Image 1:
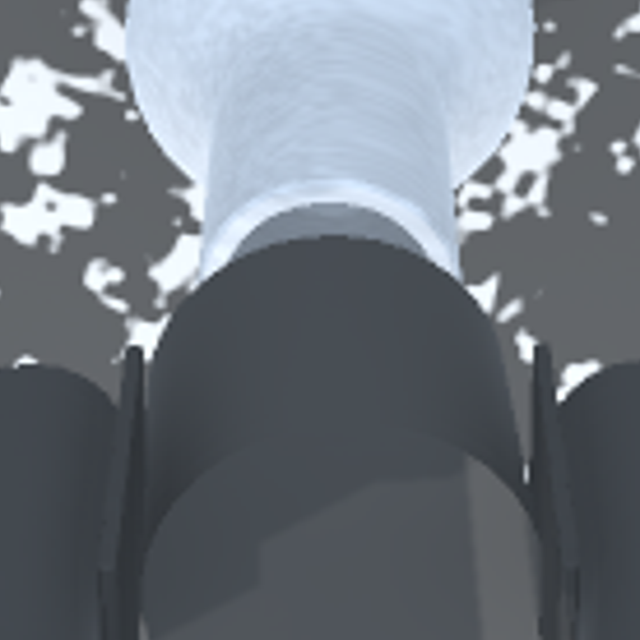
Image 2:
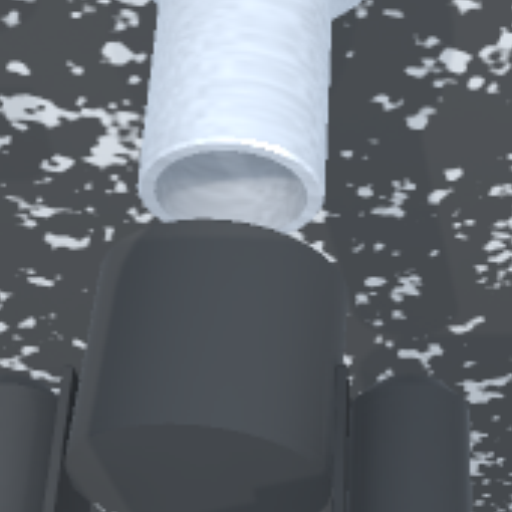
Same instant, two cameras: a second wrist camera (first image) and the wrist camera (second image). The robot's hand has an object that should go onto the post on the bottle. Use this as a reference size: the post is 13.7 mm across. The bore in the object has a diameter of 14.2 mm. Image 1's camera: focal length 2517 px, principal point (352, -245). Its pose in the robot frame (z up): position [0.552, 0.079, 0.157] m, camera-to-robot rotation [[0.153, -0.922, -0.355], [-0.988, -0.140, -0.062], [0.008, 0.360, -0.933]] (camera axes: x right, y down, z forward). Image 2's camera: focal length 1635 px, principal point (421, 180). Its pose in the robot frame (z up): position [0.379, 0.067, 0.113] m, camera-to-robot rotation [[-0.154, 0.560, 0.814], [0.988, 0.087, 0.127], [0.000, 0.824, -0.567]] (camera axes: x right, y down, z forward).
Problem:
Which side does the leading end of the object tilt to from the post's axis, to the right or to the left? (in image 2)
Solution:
Right
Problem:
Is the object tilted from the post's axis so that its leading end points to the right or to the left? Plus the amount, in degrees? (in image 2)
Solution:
2.8° right
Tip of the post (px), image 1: (329, 295)
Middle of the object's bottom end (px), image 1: (326, 386)
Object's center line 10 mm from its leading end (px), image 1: (337, 515)
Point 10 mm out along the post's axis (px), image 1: (329, 411)
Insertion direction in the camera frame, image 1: [-0.01, -0.36, 0.93]
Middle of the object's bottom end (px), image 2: (225, 283)
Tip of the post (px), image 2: (231, 194)
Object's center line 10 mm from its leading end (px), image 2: (208, 411)
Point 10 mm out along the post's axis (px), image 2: (221, 313)
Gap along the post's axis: 8 mm
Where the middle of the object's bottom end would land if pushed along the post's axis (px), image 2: (232, 193)
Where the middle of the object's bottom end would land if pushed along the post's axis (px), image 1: (327, 298)
